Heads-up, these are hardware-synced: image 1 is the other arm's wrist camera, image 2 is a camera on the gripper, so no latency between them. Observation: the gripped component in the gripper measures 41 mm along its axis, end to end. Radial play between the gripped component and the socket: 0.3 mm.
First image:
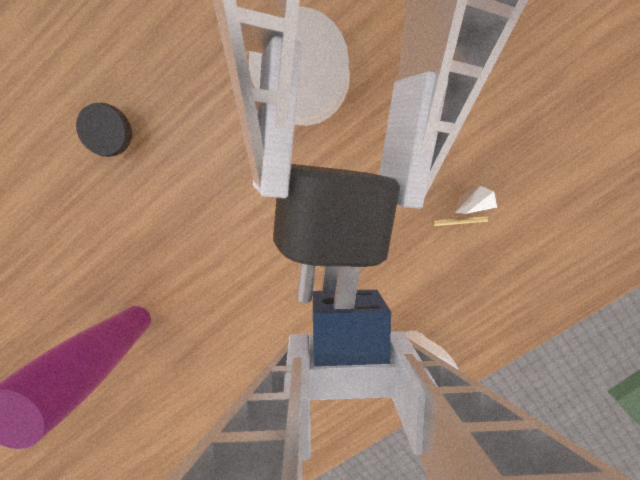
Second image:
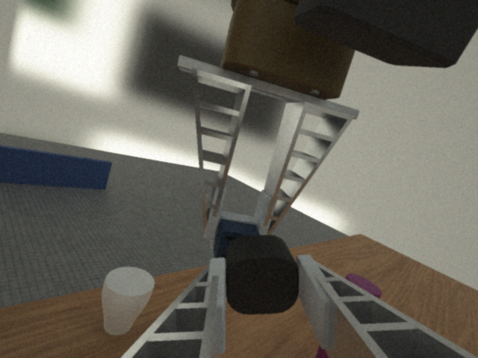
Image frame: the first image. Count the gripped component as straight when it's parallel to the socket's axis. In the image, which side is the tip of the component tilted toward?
Left
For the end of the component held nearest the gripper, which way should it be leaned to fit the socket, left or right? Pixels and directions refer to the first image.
left
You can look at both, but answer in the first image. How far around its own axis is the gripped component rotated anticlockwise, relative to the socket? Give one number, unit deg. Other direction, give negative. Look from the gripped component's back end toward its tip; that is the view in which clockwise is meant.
+15.2
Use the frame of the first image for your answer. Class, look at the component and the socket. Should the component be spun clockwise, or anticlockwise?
clockwise
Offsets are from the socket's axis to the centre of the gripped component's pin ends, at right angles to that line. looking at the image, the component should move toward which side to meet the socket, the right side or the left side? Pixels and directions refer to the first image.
the right side
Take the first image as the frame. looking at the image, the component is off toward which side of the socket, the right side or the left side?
the left side
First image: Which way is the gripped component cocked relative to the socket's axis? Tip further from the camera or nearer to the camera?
Further
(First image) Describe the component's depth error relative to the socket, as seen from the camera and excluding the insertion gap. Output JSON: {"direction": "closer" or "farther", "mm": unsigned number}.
{"direction": "closer", "mm": 5}
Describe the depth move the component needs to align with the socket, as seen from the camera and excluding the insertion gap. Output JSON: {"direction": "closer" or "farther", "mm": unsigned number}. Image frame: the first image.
{"direction": "farther", "mm": 5}
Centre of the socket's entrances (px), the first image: [348, 300]
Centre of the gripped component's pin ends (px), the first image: [321, 300]
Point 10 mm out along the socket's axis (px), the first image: [348, 271]
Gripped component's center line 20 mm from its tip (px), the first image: [329, 240]
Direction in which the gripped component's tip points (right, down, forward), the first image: [-0.12, 0.96, 0.26]
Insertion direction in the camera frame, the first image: [0.01, 0.98, 0.19]
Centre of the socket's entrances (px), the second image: [237, 249]
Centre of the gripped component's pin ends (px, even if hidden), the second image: [254, 247]
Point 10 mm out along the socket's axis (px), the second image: [240, 258]
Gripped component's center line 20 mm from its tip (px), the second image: [257, 263]
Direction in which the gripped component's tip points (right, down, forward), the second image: [-0.04, -0.17, 0.99]
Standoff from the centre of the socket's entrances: 2 mm
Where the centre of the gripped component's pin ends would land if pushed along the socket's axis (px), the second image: [253, 246]
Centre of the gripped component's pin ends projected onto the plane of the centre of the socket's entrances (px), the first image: [321, 305]
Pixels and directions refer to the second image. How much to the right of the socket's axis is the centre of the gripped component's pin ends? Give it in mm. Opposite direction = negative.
+10
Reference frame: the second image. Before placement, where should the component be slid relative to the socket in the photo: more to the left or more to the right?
It should be slid more to the left.
